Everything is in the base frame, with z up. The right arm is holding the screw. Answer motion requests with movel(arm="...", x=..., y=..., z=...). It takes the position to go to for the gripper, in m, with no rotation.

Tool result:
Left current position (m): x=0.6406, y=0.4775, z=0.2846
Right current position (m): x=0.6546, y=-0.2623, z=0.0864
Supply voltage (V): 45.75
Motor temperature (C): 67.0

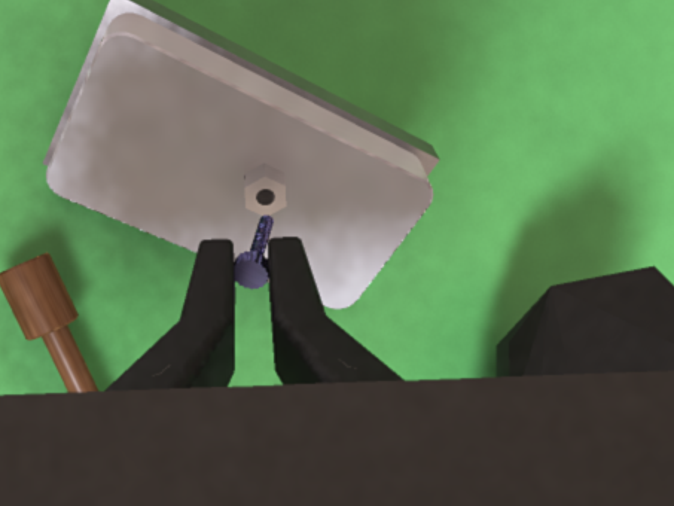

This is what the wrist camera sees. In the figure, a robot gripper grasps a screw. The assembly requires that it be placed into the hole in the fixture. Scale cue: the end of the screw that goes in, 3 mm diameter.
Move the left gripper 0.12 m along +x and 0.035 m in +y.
movel(arm="left", x=0.7606, y=0.5125, z=0.2846)
